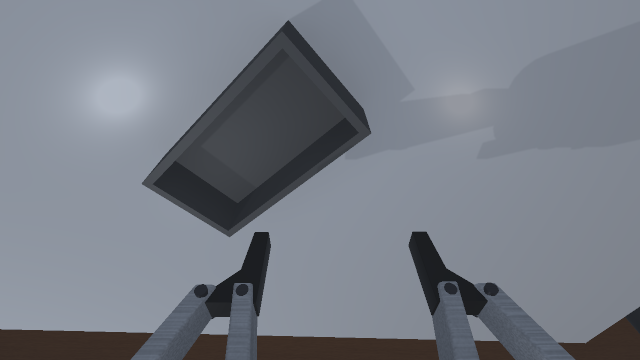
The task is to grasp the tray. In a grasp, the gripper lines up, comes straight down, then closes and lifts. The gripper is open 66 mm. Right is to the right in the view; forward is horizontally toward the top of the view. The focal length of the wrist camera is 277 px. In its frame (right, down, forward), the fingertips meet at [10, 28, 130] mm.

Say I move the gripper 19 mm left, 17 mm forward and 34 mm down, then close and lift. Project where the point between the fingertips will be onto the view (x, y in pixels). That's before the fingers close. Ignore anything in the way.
[302, 168]

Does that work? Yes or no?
Yes
